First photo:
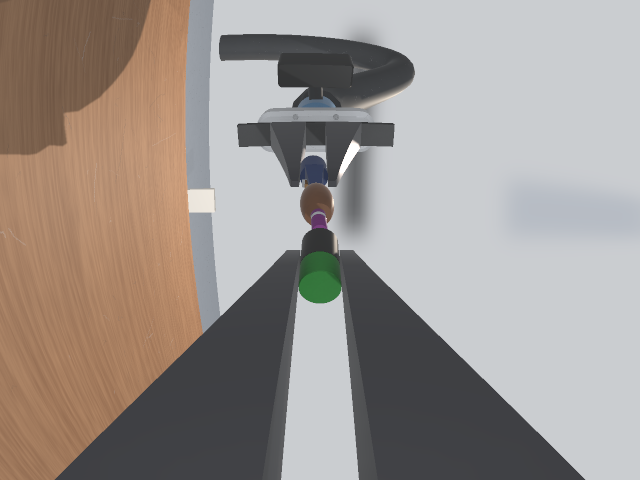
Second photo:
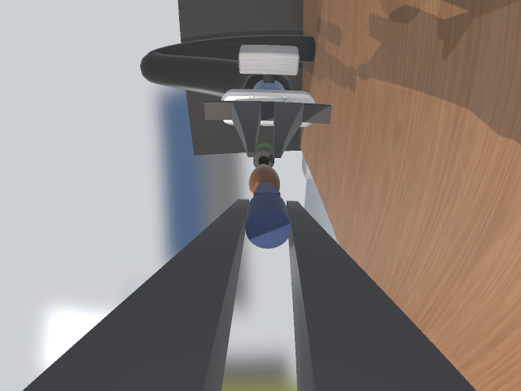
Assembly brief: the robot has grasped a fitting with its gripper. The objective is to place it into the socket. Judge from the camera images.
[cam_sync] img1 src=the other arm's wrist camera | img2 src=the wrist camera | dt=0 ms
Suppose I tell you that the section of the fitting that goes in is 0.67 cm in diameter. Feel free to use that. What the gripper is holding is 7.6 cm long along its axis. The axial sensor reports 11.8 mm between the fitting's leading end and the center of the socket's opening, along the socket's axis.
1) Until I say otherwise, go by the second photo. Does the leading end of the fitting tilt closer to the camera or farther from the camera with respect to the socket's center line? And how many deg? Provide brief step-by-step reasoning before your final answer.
Leading end at [263, 168]
50 mm back along its center line: [265, 201]
If it were straight, that would be at [259, 201]
The difference has a component of 0.8 px closer to the camera
At about 2.12 px/mm, that's 0.8 / 2.12 = 0.4 mm
Its rear end leans asin(0.4 / 50) = 0° that way
=> 0 degrees
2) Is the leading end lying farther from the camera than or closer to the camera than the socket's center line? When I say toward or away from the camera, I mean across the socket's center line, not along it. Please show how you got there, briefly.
The second photo: leading end at [263, 168], socket at [263, 161]
The first photo: leading end at [319, 231], socket at [320, 243]
Let g be the gap along the axis, d the offset away from the second photo's camera, and s the offset to the right in the second photo
s ≈ 0.2 mm
In the second photo it looks 4.7 mm out along the axis: 0.26 g + 0.97 d = 4.7
In the first photo it looks 4.9 mm out along the axis: 0.54 g - 0.84 d - 0.06 s = 4.9
Solving: g = 11.7 mm, d = 1.7 mm
=> farther
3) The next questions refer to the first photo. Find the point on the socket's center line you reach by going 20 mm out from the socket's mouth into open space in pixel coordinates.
[320, 218]
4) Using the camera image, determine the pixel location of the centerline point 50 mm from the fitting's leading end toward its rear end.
[314, 184]
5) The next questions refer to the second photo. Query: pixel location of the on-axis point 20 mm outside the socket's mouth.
[262, 170]
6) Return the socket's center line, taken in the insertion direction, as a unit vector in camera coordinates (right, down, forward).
[0.04, -0.37, 0.93]
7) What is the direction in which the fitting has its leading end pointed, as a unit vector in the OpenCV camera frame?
[-0.01, -0.37, 0.93]
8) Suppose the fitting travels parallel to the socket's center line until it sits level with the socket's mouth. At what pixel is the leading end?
[263, 163]
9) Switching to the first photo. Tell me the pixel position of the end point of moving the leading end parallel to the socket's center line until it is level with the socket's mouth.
[319, 247]
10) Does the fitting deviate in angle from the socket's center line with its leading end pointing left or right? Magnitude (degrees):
right, 3 degrees
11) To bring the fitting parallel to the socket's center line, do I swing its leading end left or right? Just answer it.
left
